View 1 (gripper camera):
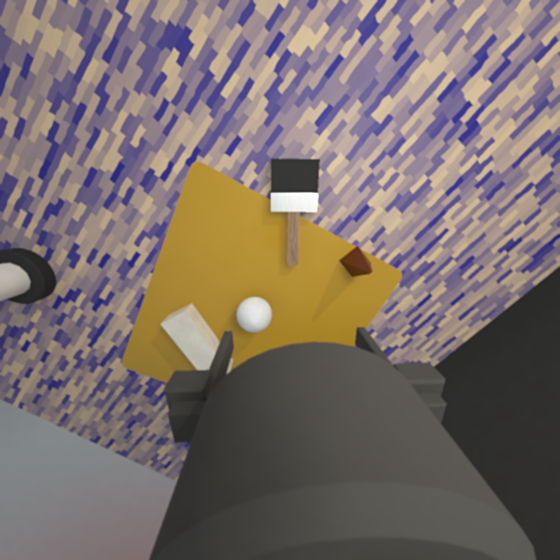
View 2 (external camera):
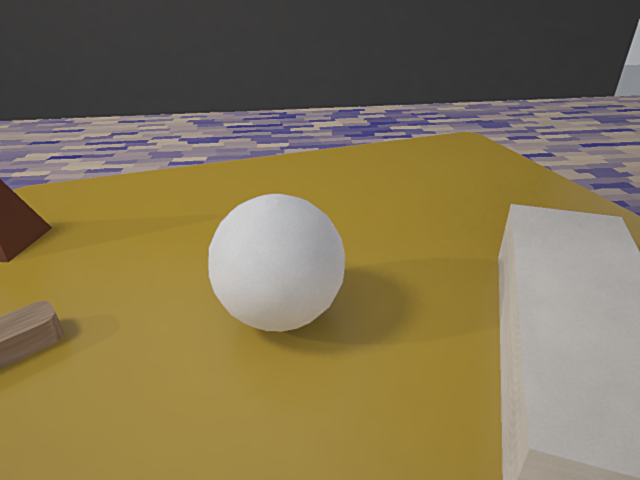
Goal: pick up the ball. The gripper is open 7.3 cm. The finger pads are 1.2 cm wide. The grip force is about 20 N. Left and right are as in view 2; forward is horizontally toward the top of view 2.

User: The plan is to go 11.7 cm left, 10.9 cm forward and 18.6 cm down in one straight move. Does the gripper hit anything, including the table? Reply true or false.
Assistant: false
